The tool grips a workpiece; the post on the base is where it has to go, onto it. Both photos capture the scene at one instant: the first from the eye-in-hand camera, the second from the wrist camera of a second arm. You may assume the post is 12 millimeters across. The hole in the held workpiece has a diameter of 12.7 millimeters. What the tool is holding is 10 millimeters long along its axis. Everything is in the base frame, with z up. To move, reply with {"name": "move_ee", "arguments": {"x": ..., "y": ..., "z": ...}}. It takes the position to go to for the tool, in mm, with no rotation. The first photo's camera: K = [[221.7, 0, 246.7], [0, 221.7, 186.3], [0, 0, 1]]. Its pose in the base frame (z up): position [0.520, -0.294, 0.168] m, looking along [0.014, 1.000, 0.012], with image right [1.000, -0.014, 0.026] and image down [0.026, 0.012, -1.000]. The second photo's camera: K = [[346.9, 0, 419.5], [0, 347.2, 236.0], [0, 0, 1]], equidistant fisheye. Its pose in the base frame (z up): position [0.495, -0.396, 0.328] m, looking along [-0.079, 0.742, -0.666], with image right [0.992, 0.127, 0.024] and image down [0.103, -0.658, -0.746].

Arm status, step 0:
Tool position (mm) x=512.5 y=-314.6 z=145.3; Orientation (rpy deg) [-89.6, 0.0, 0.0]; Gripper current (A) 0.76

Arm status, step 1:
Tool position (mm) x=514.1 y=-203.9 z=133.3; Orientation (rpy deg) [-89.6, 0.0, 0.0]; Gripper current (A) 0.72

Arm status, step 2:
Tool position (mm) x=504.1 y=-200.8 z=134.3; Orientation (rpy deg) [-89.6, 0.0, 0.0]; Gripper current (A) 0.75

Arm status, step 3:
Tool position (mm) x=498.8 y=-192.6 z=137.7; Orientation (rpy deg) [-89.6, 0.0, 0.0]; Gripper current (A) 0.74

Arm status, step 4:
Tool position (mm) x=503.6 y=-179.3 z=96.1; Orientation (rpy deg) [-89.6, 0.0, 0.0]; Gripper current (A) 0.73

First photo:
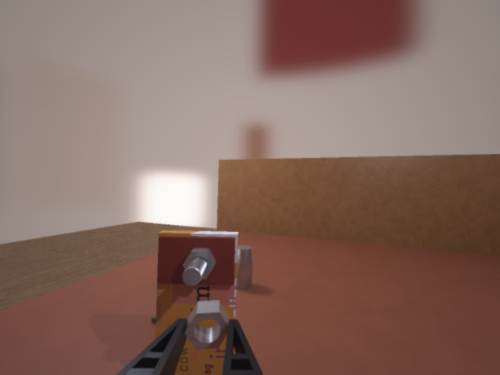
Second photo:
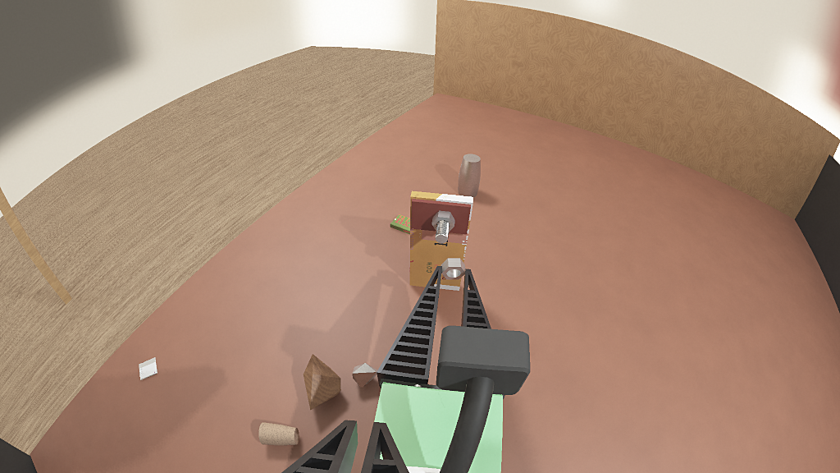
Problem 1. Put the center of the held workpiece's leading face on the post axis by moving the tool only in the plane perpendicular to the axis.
{"name": "move_ee", "arguments": {"x": 490.4, "y": -179.3, "z": 111.1}}
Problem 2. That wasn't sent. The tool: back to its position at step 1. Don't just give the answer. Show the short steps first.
Now at x=503.6 y=-179.3 z=96.1
Move by x=10.5 y=-24.6 z=37.2
x: 503.6 + 10.5 = 514.1
y: -179.3 - 24.6 = -203.9
z: 96.1 + 37.2 = 133.3
So: {"name": "move_ee", "arguments": {"x": 514.1, "y": -203.9, "z": 133.3}}
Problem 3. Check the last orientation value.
[-89.6, 0.0, 0.0]
